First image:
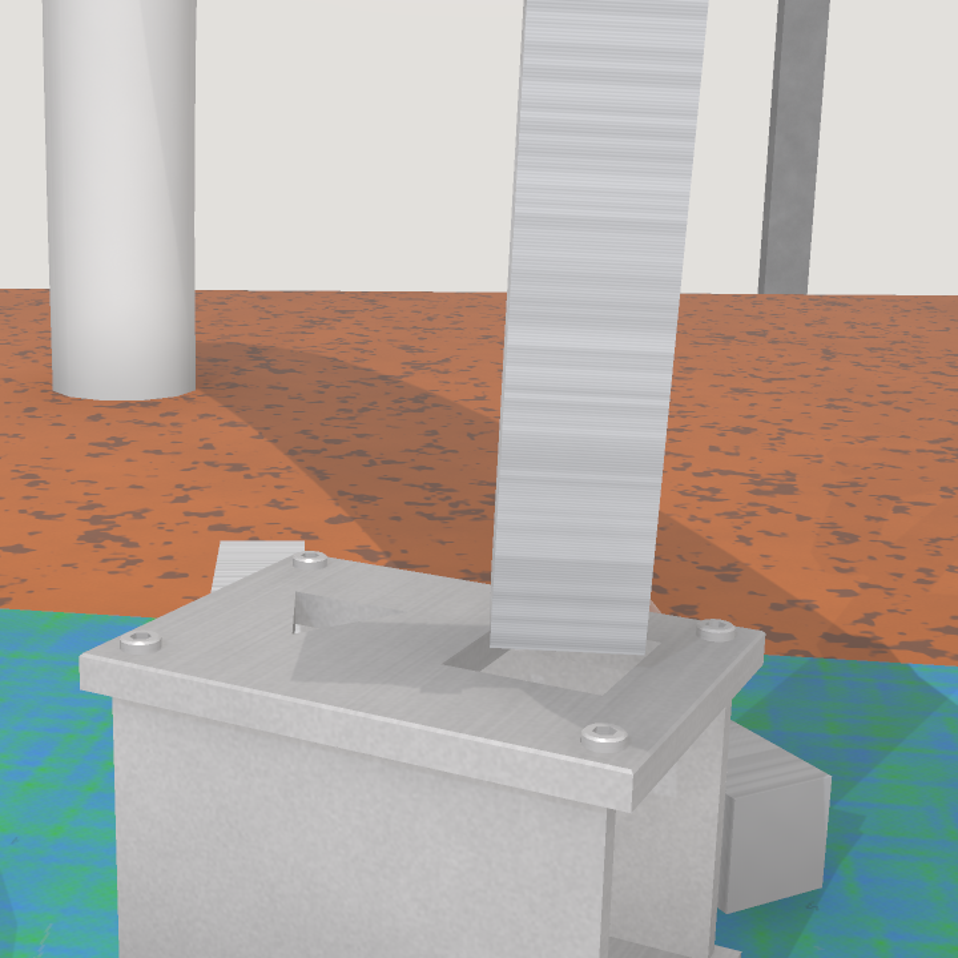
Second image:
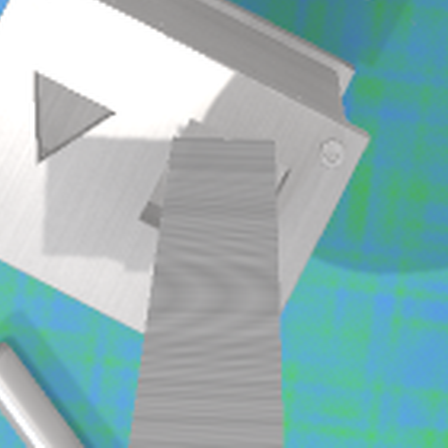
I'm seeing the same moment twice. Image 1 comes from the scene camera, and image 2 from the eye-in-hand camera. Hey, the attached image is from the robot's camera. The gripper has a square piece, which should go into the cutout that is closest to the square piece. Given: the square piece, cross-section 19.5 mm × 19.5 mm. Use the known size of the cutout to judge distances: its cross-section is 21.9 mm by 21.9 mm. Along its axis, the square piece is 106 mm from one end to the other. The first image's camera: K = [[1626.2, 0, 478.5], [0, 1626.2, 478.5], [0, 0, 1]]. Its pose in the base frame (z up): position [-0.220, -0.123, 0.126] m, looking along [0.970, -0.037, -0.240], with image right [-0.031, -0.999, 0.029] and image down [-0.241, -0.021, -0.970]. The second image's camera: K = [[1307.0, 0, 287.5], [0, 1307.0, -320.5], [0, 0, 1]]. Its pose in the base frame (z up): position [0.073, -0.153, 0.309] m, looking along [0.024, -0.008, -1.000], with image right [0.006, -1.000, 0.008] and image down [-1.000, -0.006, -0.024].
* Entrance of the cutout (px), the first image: (554, 653)
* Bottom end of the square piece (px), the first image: (564, 616)
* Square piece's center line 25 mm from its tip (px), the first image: (578, 438)
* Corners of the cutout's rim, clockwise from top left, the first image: (441, 664), (511, 615), (661, 642), (602, 695)
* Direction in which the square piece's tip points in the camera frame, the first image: [-0.05, 0.93, 0.38]
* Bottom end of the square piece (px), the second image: (221, 187)
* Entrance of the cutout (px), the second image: (215, 194)
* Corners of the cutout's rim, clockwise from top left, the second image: (190, 117), (291, 169), (239, 271), (138, 219)
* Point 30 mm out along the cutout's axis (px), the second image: (206, 259)
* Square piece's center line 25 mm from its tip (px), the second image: (217, 260)
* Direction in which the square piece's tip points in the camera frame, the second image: [-0.02, -0.12, 0.99]
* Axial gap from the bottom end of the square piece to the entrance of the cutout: 4.1 mm
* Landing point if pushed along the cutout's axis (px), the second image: (222, 179)
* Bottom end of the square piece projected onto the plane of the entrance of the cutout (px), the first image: (563, 645)
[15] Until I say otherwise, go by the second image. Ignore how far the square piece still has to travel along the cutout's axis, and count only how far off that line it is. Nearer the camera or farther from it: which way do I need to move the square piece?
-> Farther from it.
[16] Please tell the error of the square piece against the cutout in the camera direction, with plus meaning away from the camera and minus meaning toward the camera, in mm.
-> -3.0 mm
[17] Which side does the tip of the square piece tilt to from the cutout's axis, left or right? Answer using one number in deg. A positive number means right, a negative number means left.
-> -2
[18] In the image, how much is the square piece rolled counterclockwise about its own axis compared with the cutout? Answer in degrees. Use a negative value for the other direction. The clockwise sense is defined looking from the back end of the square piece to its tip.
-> 25
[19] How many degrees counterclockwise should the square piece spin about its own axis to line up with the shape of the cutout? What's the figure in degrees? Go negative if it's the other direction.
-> -25
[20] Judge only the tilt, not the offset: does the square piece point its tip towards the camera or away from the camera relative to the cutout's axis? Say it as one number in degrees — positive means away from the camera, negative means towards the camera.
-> -8
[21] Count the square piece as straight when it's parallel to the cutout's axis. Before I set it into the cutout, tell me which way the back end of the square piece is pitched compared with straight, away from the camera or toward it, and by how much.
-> Away from the camera by 8°
